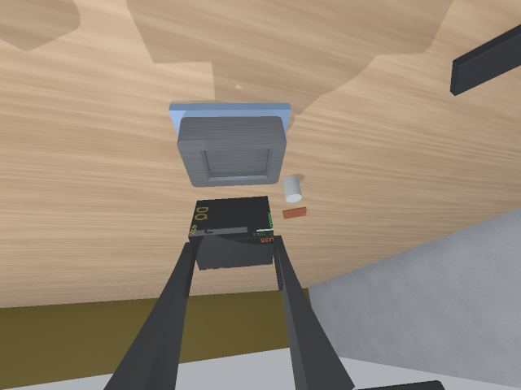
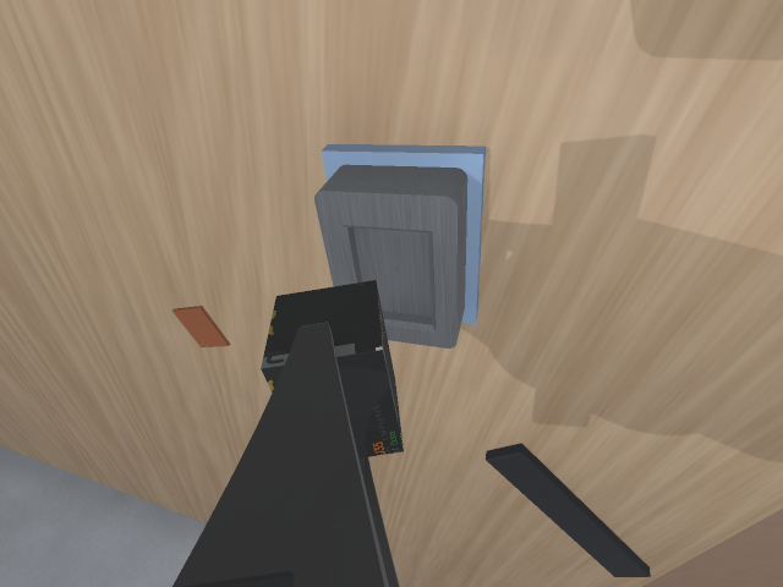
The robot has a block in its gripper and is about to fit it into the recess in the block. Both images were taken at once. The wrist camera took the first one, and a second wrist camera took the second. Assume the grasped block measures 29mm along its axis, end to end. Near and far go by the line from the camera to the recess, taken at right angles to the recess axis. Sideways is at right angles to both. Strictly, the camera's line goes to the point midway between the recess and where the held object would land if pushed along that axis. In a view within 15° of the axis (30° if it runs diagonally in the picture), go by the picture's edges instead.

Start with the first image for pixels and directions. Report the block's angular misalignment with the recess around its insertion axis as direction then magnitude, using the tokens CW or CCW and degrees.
CCW 3
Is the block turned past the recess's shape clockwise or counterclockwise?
counterclockwise
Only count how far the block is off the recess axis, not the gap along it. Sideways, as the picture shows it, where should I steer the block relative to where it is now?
Further right
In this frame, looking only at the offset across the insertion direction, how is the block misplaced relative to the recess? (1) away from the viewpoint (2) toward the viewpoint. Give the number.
1
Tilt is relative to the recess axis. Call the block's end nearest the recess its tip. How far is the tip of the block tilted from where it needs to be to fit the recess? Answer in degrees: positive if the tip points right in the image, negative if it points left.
+2°
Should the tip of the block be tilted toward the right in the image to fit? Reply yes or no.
no
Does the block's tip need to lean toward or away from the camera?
It needs to lean toward the camera.
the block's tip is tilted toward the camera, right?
no
